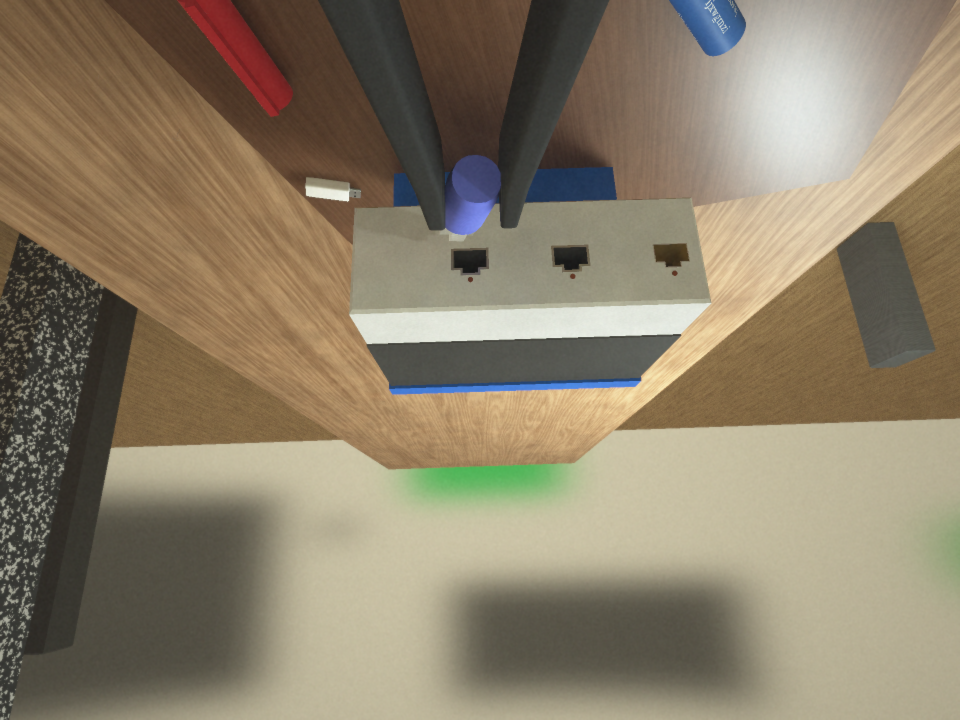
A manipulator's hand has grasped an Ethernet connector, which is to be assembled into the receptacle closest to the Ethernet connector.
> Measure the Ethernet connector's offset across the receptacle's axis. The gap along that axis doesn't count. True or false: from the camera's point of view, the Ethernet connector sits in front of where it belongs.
False
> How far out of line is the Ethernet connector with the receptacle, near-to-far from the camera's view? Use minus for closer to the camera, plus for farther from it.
+5.6 mm
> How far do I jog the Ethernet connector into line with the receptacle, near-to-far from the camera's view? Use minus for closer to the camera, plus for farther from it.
-5.6 mm
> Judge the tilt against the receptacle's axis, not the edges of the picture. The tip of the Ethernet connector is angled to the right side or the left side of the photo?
It is angled to the left side.
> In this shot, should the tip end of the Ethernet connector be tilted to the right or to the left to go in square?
It should be tilted to the right.
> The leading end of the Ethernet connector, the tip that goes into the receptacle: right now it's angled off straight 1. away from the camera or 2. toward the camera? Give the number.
1
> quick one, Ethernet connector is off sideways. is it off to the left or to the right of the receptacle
to the left
